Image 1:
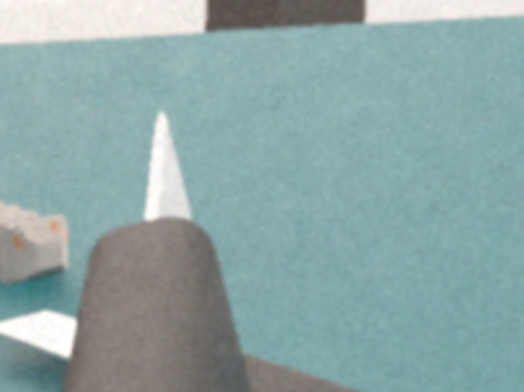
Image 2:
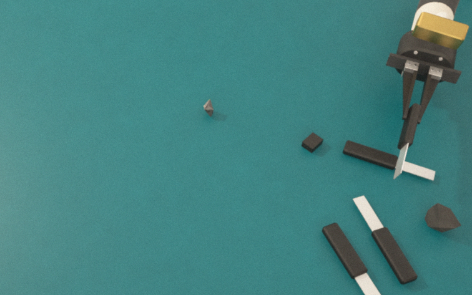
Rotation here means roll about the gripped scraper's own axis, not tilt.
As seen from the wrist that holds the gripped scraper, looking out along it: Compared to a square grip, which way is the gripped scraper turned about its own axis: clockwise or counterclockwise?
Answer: Counterclockwise

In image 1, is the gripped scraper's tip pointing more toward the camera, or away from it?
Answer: Away
